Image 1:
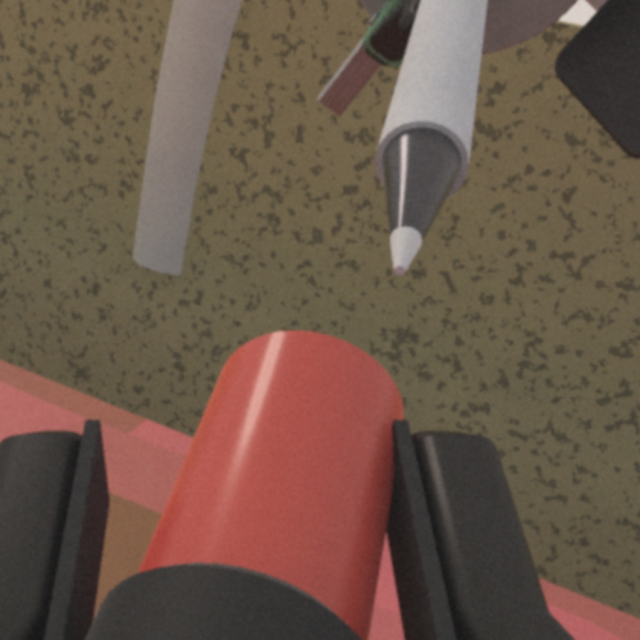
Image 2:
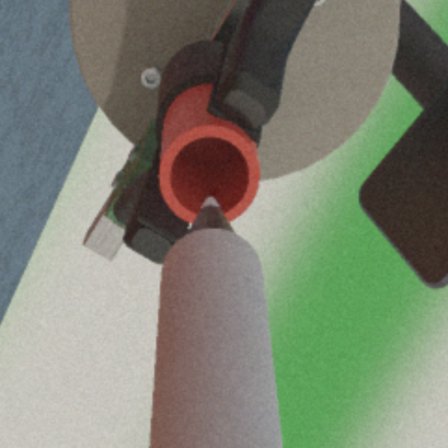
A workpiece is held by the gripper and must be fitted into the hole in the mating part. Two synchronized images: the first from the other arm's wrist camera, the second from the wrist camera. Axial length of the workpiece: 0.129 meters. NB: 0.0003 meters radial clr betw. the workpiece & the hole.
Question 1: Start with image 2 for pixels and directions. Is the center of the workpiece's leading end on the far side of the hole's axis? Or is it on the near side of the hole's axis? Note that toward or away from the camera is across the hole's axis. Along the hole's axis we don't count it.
near side
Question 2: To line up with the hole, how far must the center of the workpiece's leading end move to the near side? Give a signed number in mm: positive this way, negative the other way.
-6
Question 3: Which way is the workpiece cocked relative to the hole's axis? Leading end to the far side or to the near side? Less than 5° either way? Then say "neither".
neither
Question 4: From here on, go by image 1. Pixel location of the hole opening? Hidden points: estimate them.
[308, 406]
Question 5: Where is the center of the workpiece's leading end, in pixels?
[399, 270]
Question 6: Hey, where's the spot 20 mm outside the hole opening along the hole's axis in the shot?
[343, 285]
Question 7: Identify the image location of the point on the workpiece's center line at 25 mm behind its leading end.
[419, 173]
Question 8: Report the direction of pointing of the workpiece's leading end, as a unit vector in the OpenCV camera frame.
[-0.25, 0.58, -0.78]
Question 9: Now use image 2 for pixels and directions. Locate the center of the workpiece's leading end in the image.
[210, 201]
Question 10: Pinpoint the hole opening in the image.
[209, 177]
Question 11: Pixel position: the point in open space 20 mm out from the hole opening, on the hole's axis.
[210, 220]
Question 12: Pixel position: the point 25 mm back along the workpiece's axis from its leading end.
[211, 269]
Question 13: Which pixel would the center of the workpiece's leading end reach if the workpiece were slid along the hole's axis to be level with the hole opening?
[208, 138]
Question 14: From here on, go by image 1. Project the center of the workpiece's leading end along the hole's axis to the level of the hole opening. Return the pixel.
[364, 444]
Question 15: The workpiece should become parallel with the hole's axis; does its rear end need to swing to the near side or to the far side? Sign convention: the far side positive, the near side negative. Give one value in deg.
0
